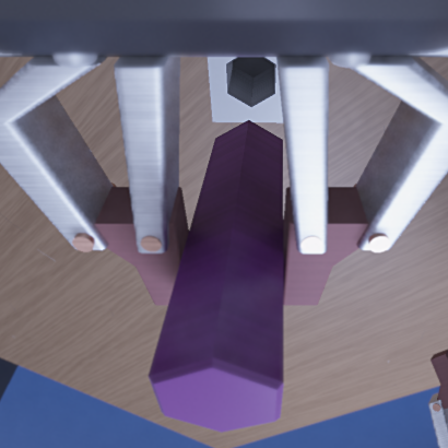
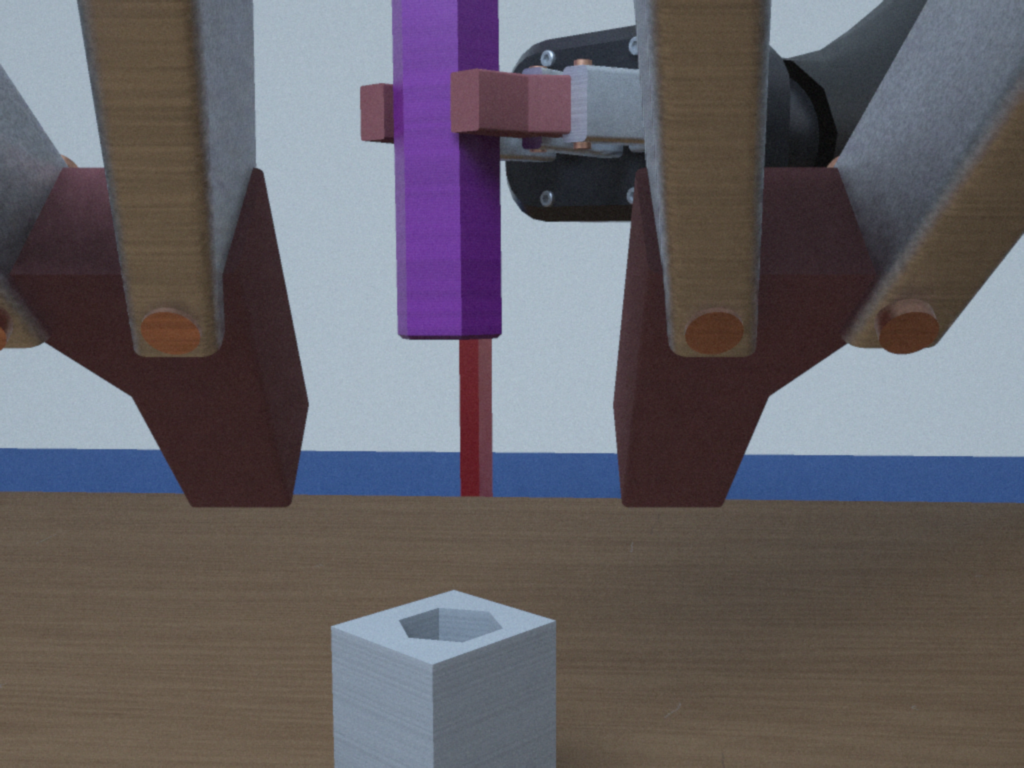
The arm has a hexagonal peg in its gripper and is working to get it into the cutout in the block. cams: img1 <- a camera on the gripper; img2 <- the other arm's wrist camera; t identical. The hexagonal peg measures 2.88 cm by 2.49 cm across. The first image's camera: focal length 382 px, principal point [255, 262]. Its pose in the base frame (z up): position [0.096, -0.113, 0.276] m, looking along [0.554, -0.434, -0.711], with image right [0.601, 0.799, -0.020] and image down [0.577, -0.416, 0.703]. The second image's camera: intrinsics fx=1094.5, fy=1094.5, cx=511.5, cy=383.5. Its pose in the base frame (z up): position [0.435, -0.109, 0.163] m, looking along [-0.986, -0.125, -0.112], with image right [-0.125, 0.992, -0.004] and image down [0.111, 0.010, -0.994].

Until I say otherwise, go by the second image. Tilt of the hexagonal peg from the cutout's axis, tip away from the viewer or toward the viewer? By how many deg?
2 deg toward

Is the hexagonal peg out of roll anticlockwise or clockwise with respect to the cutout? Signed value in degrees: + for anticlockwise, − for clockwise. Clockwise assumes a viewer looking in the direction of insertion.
0

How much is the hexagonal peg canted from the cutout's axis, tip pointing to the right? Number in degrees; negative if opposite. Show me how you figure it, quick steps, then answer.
Tip at [449, 338]
50 mm back along its center line: [446, 146]
If it were straight, that would be at [447, 145]
The difference has a component of 0.7 px to the left
At about 3.87 px/mm, that's 0.7 / 3.87 = 0.2 mm
Its tail end leans asin(0.2 / 50) = 0° that way
So: 0
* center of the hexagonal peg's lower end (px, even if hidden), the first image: [249, 155]
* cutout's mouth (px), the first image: [251, 79]
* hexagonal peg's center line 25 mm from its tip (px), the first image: [244, 191]
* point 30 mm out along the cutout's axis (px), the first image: [249, 102]
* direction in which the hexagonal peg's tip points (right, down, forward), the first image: [0.05, -0.69, 0.73]
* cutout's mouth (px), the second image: [450, 624]
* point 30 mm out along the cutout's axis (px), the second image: [449, 516]
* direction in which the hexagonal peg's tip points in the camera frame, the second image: [0.01, 1.00, 0.07]
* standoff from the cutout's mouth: 78.0 mm
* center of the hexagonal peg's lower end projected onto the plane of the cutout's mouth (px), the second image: [452, 626]
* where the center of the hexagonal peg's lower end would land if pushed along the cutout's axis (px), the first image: [254, 80]
